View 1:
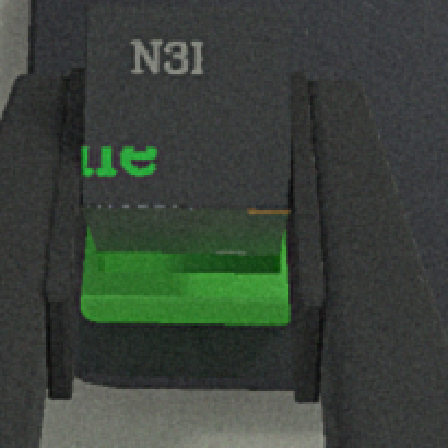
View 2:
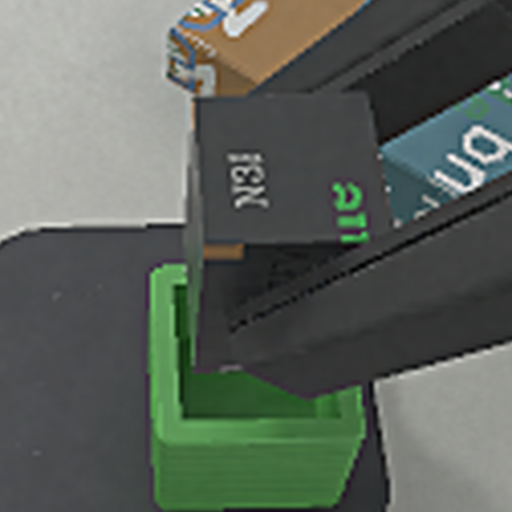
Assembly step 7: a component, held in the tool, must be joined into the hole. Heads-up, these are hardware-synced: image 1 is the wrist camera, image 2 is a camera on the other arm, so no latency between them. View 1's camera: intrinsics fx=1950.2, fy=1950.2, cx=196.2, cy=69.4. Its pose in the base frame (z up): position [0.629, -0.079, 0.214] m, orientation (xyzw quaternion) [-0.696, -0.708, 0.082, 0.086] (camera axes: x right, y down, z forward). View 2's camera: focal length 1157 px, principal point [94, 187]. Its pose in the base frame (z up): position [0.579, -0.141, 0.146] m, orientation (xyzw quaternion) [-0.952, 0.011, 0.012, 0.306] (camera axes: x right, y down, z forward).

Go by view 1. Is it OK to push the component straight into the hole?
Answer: Yes. It's lined up and straight, so slide it straight in.

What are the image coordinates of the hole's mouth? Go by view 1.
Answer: [191, 182]

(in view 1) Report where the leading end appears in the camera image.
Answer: [189, 164]

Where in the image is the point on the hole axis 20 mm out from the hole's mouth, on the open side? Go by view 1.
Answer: [192, 141]

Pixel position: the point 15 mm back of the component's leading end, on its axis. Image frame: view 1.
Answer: [188, 131]

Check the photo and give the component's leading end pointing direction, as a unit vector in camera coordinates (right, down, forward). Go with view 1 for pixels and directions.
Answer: [0.00, 0.23, 0.97]

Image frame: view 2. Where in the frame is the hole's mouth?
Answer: [253, 348]

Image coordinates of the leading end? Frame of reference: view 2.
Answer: [264, 302]

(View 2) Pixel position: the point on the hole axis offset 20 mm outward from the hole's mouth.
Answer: [269, 254]

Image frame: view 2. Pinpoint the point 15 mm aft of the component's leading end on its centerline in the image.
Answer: [278, 225]

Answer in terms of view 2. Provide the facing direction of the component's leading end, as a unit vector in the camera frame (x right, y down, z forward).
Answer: [0.03, 0.57, 0.82]

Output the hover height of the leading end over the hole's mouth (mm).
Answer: 10.9

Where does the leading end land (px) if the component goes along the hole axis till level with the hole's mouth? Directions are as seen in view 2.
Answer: [256, 349]

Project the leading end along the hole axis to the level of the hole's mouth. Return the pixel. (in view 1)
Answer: [188, 185]

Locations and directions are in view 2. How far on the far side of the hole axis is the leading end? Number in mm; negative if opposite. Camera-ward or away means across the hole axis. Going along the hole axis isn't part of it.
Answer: -0.1

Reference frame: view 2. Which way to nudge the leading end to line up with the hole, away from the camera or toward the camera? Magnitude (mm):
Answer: 0.1 mm away
